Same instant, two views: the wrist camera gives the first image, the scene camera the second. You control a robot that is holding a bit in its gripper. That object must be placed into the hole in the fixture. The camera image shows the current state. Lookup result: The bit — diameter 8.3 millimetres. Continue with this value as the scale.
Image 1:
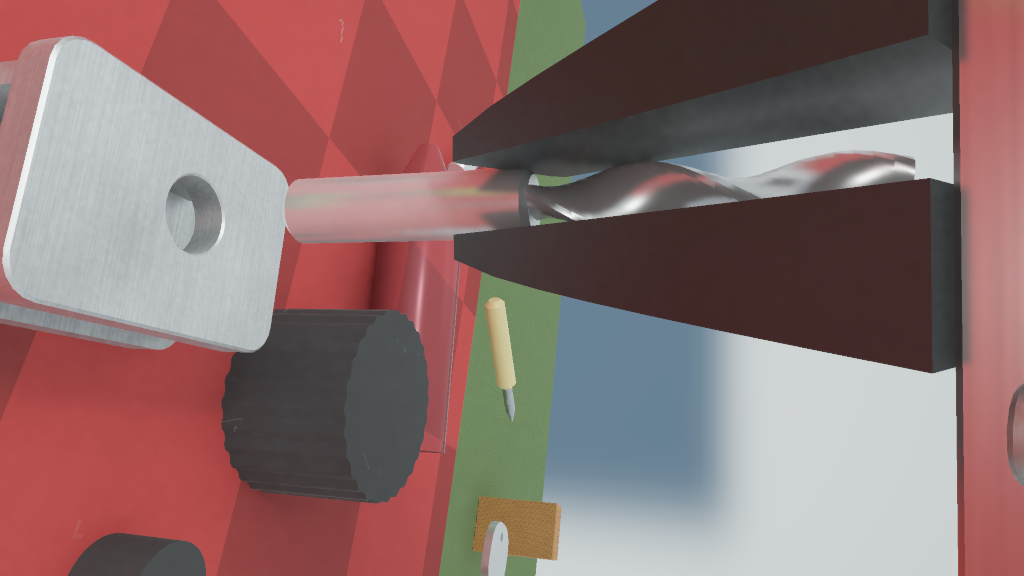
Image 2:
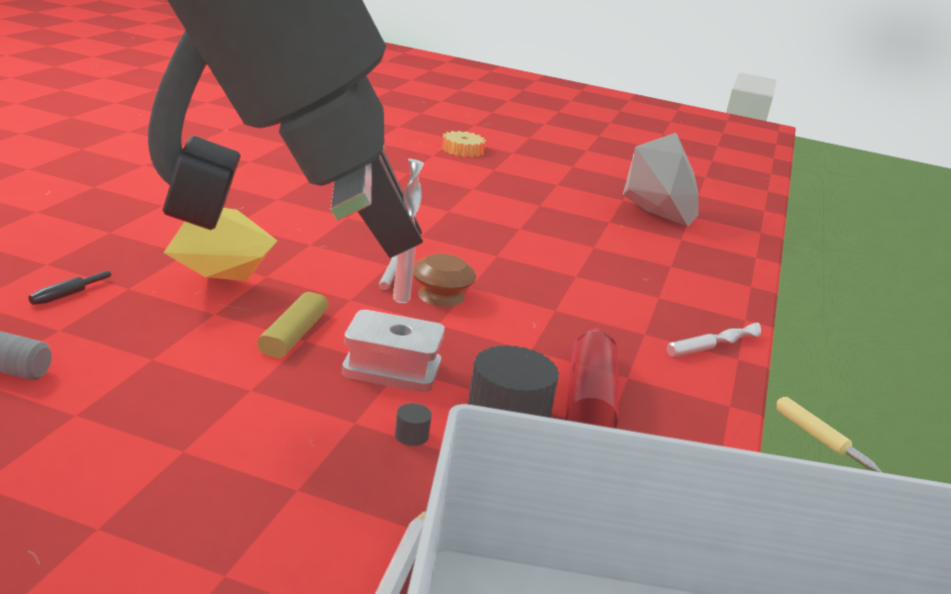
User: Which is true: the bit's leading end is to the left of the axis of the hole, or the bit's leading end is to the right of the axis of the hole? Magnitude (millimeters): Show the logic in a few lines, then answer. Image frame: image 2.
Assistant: Leading end at (401, 299), hole at (400, 329)
Gap along the axis ≈ 16.7 mm
Pushed straight in, it lands at (398, 329)
Its miss has a component of 2.3 px left
Scale that way ≈ 2.04 px/mm
Offset = 2.3 / 2.04 = 1.1 mm
So: left, 1.1 mm

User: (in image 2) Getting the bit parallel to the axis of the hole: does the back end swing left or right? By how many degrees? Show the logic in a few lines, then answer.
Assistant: Leading end at (401, 299)
50 mm back along its center line: (411, 203)
If it were straight, that would be at (411, 203)
The difference has a component of 0.0 px left
At about 2.18 px/mm, that's 0.0 / 2.18 = 0.0 mm
Its back end leans asin(0.0 / 50) = 0° that way
So: 0 deg

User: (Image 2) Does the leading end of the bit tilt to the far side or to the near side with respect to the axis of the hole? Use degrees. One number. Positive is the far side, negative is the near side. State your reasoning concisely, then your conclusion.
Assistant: Leading end at (401, 299)
50 mm back along its center line: (411, 203)
If it were straight, that would be at (411, 203)
The difference has a component of 0.2 px to the far side
At about 0.8 px/mm, that's 0.2 / 0.8 = 0.2 mm
Its back end leans asin(0.2 / 50) = 0° that way
So: 0
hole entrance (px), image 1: (197, 214)
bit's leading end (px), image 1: (297, 211)
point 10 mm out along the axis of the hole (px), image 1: (259, 212)
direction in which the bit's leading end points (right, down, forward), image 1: [-0.96, 0.00, 0.28]
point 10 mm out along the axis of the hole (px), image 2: (402, 311)
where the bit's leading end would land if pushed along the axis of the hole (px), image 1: (191, 215)
